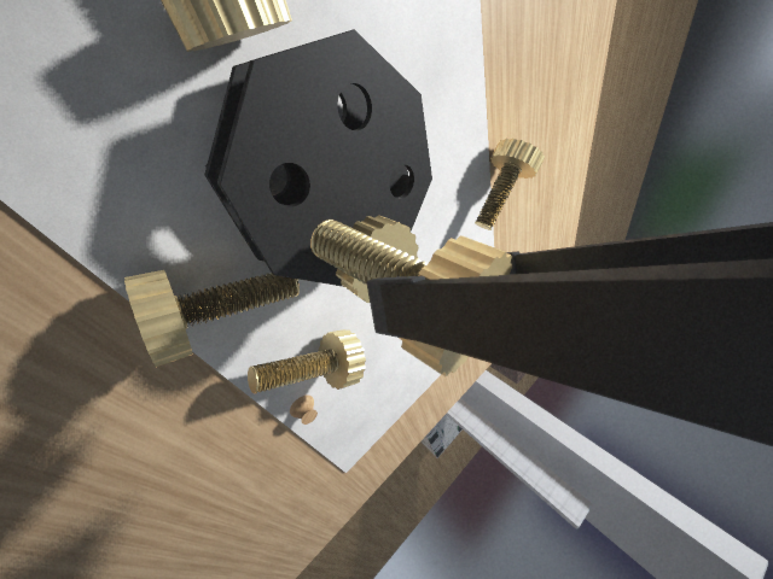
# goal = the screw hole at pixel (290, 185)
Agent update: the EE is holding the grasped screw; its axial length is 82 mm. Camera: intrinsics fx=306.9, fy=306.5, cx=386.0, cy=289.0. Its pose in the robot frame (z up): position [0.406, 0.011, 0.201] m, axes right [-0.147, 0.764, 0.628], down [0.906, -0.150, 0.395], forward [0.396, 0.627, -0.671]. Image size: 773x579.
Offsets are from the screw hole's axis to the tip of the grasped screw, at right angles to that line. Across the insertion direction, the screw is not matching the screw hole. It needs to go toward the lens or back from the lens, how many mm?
Toward the lens, 14.2 mm.
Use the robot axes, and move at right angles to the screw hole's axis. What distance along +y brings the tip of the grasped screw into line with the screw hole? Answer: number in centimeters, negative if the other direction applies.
-0.67
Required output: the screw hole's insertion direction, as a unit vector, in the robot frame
[0.00, 0.00, -1.00]
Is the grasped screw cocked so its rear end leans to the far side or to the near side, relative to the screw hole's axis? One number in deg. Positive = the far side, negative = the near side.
12
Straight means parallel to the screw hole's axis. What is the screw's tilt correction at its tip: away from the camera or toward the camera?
The tip needs 12° away from the camera.
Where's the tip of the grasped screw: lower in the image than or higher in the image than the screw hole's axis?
Lower
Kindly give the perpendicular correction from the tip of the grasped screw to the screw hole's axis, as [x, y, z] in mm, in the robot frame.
[-20.2, -6.7, 0.0]
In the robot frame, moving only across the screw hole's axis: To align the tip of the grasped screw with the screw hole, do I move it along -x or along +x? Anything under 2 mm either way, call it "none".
-x
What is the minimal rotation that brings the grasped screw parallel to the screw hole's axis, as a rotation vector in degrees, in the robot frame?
[11, -4, 0]
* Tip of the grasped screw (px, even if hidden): [326, 238]
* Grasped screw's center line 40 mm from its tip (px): [388, 270]
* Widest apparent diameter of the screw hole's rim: 44 px
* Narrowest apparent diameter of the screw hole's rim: 41 px
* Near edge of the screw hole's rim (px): [271, 174]
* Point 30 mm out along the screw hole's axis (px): [319, 196]
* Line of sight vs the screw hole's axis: 25 deg
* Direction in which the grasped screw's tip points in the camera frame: [-0.75, -0.42, 0.51]
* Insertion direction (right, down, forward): [-0.63, -0.39, 0.67]
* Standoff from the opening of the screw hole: 2.71 cm
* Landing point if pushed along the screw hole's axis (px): [301, 224]
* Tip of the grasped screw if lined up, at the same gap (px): [316, 195]
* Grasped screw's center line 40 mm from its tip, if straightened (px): [376, 267]
